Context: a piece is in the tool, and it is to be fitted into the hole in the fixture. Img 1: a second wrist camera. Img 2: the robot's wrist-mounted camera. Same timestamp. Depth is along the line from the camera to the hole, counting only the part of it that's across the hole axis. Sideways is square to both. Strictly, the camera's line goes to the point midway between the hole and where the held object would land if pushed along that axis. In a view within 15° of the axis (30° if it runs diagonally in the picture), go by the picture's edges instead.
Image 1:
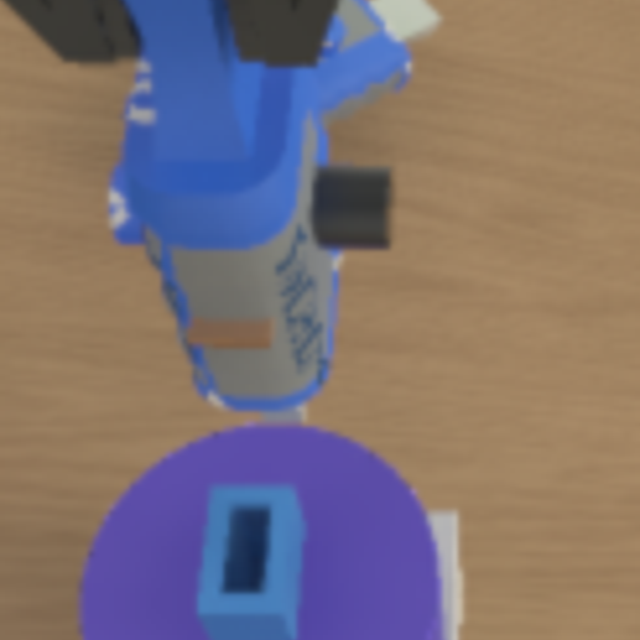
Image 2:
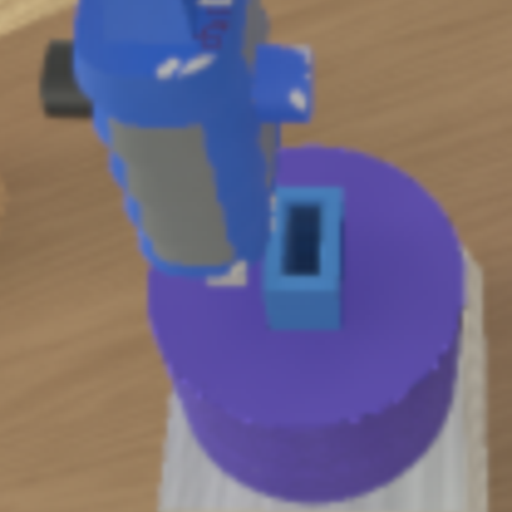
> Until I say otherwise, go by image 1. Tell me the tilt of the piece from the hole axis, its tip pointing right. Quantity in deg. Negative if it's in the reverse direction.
-1

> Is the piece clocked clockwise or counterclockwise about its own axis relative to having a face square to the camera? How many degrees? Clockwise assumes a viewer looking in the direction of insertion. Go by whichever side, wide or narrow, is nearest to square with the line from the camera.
clockwise, 17°

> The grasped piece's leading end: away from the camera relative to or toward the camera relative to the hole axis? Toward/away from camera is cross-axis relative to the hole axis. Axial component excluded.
away

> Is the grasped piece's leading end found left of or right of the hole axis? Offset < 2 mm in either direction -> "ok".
right

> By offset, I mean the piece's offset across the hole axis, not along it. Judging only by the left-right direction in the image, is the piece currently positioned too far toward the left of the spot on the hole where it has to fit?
No
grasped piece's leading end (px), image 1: x=288, y=381
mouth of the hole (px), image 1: x=245, y=548
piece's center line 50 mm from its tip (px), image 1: x=229, y=138
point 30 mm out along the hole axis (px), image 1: x=208, y=456
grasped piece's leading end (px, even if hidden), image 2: x=231, y=247
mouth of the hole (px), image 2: x=303, y=237
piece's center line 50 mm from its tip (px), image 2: x=175, y=19
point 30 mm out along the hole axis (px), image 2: x=289, y=132
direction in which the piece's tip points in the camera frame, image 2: [-0.03, 0.50, 0.86]
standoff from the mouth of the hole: 23 mm
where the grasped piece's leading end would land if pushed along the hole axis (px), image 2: x=248, y=318
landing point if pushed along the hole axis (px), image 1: x=308, y=456

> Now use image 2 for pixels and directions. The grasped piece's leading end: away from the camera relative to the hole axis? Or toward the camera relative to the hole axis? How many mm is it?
toward, 12 mm

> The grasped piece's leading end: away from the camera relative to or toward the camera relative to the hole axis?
toward
